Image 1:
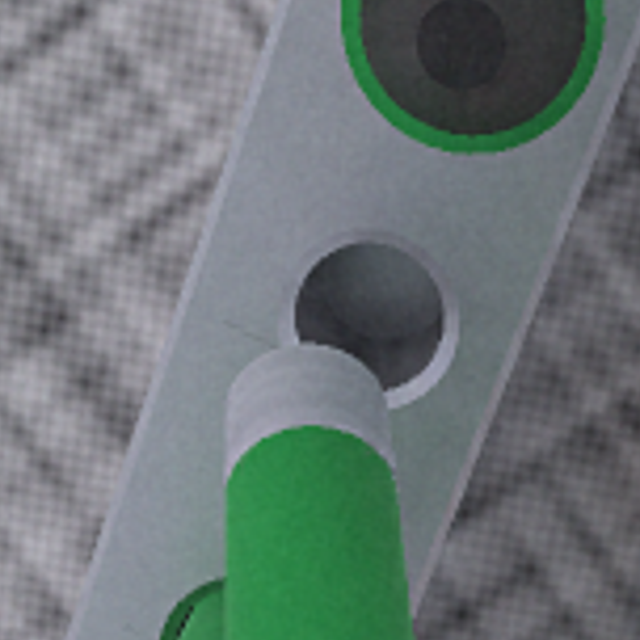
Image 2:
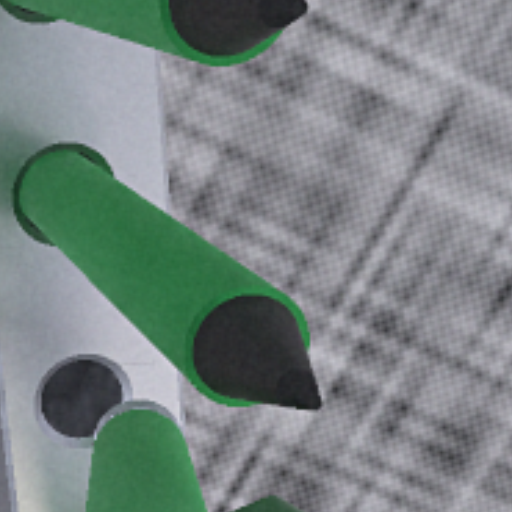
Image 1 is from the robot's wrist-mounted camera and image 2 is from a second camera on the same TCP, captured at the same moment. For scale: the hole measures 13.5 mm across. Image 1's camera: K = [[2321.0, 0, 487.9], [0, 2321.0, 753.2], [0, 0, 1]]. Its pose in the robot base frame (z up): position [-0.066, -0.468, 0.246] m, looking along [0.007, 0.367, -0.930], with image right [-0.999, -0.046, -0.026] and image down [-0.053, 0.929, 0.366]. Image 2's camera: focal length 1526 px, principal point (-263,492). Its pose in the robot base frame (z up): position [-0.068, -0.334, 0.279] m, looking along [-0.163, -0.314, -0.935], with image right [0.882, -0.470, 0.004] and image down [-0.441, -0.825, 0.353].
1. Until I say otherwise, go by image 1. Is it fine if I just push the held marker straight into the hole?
Not yet. Tilt the held marker's back end 7 degrees left and 16 degrees toward the top of the picture, pivoting on its leading end. Move the held marker 2.8 mm right and 1.5 mm toward the top of the picture. Then slide it straight in.
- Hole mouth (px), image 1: (368,321)
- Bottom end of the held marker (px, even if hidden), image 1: (306,410)
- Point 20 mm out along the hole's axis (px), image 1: (350,368)
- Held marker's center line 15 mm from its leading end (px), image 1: (312,512)
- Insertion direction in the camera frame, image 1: [0.03, -0.37, 0.93]
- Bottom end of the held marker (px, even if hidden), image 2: (138,441)
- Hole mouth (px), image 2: (83,401)
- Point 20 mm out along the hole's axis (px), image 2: (112,441)
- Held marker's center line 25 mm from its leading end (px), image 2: (140,467)
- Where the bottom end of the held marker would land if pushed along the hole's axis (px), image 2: (94,385)
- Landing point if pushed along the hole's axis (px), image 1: (337,338)
